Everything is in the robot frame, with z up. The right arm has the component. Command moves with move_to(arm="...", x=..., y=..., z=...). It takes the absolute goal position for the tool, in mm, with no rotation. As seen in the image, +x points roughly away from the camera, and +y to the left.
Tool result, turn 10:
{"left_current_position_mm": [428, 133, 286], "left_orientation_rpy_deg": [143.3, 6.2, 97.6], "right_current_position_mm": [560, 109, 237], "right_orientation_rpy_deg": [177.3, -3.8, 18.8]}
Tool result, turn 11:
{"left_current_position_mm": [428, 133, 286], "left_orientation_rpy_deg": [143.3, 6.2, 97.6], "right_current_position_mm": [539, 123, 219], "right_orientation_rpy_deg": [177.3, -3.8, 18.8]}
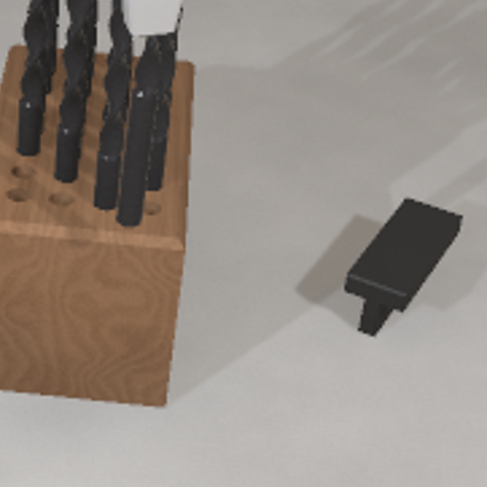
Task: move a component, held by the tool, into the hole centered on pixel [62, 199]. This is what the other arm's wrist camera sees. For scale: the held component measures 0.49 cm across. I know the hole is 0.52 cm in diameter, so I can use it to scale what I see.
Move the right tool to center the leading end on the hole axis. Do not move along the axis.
move_to(arm="right", x=559, y=137, z=219)
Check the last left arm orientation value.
[143.3, 6.2, 97.6]
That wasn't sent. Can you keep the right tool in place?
move_to(arm="right", x=539, y=123, z=219)
